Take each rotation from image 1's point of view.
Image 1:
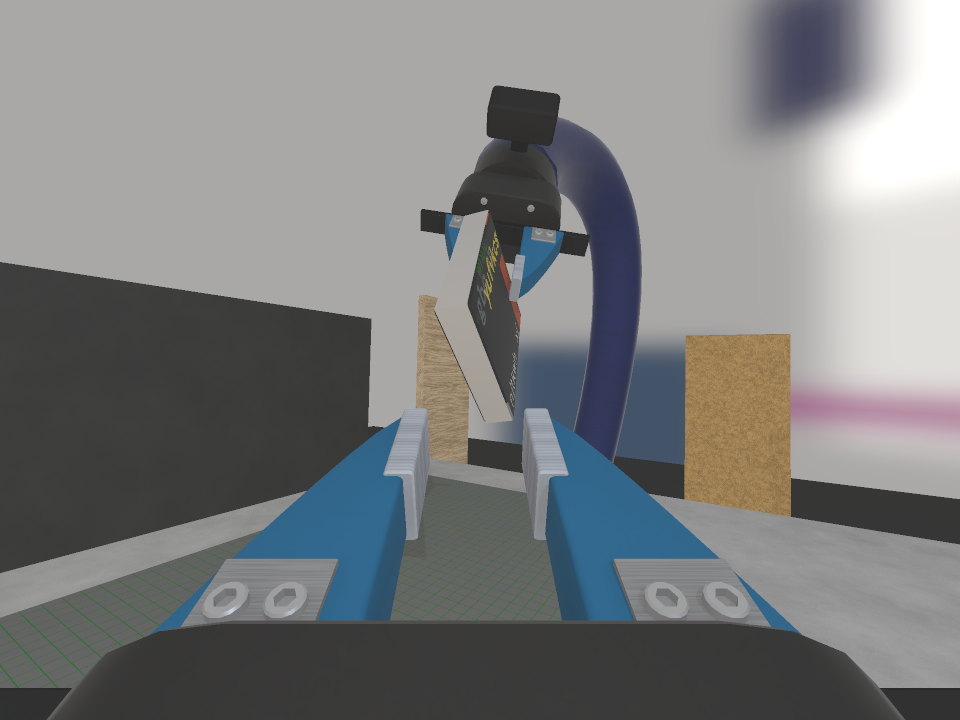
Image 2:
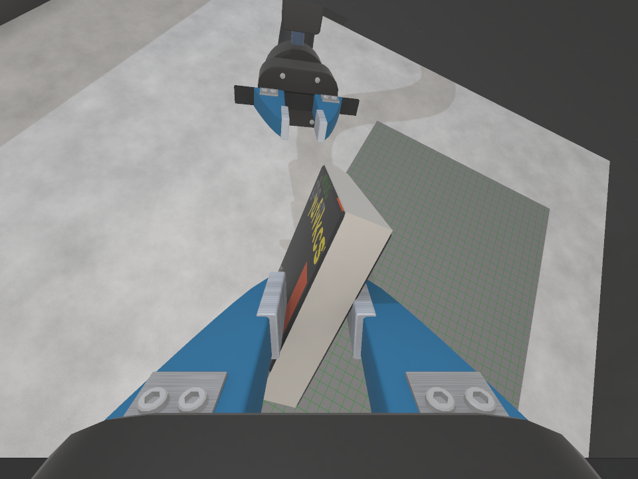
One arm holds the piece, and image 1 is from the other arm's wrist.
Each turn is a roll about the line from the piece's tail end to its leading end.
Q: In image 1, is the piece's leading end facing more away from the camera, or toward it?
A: toward

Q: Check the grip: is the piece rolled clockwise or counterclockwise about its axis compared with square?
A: counterclockwise
